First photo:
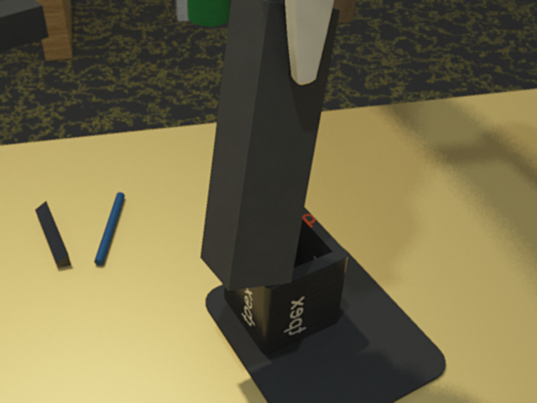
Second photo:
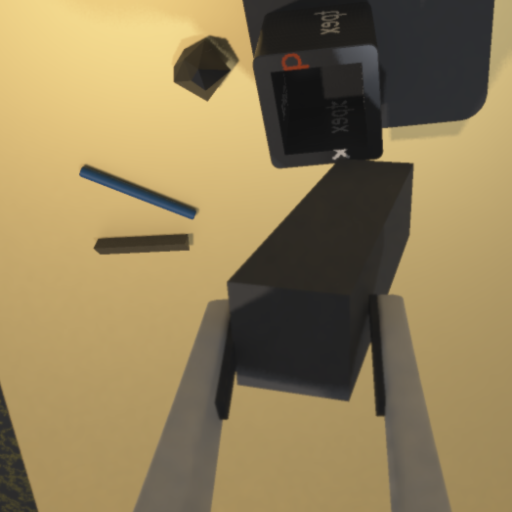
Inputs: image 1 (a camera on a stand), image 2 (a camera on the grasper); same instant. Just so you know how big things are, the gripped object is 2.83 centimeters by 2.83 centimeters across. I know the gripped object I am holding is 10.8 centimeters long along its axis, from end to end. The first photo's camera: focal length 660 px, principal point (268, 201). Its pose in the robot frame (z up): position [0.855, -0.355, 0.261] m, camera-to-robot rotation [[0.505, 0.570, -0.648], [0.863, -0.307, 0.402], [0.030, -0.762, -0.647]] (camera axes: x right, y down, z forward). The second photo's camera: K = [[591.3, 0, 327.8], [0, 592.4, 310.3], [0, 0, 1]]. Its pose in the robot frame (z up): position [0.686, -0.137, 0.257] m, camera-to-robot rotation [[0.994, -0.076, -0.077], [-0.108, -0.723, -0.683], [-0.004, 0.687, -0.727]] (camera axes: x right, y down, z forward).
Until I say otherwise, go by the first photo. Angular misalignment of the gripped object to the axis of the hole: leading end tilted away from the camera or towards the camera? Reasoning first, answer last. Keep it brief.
If it were straight, the gripped object would be seen about 44° from end-on
It's seen about 63° from end-on
Its rear end leans 63 - 44 = 19° away from the camera, so its leading end points towards the camera
Answer: Towards

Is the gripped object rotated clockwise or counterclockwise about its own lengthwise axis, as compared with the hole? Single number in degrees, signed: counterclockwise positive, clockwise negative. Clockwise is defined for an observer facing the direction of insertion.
-4

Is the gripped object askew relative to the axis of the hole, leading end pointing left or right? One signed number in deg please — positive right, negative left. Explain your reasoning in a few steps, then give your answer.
Leading end at (244, 270)
50 mm back along its center line: (261, 155)
If it were straight, that would be at (245, 174)
The difference has a component of 14.6 px right
At about 2.66 px/mm, that's 14.6 / 2.66 = 5.5 mm
Its rear end leans asin(5.5 / 50) = 6° that way, so its leading end points left
Answer: -6

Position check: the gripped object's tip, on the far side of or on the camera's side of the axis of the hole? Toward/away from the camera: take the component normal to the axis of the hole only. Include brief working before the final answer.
The first photo: leading end at (244, 270), hole at (284, 241)
The second photo: leading end at (375, 197), hole at (321, 111)
Let g be the gap along the axis, d the offset away from the first photo's camera, and s the offset to the right in the first photo
s ≈ -16.9 mm
In the first photo it looks -12.6 mm out along the axis: 0.72 g + 0.69 d + 0.03 s = -12.6
In the second photo it looks 21.7 mm across the axis (right is positive): -0.92 d + 0.4 s = 21.7
Solving: g = 12.8 mm, d = -30.9 mm
Answer: Camera's side

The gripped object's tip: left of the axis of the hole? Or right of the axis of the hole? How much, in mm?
Left, 16.9 mm

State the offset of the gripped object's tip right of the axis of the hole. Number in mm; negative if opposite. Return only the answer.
-16.9
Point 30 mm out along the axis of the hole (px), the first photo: (287, 191)
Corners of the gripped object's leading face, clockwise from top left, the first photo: (200, 257), (259, 251), (290, 282), (228, 290)
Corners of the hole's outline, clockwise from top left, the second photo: (270, 72), (362, 62), (367, 147), (284, 155)
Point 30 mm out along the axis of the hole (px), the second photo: (320, 151)
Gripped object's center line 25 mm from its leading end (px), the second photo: (362, 219)
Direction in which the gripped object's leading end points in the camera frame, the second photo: [0.25, -0.47, 0.85]
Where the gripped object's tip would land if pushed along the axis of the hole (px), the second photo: (373, 180)
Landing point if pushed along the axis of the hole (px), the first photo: (244, 290)
